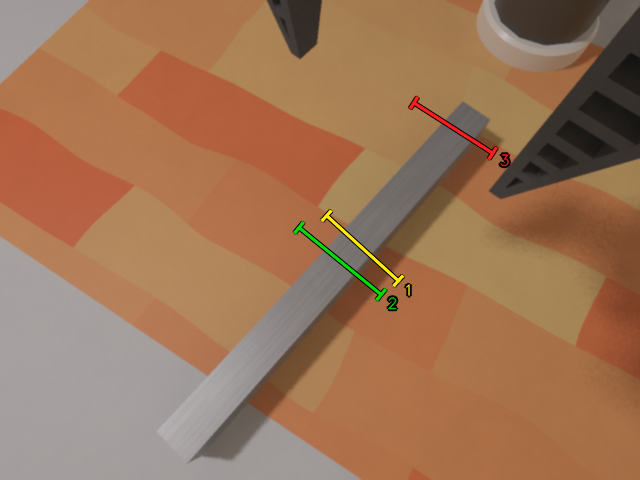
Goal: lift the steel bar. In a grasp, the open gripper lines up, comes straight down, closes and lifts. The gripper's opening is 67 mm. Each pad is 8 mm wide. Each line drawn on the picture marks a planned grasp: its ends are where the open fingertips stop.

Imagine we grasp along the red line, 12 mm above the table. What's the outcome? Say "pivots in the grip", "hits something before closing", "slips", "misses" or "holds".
pivots in the grip
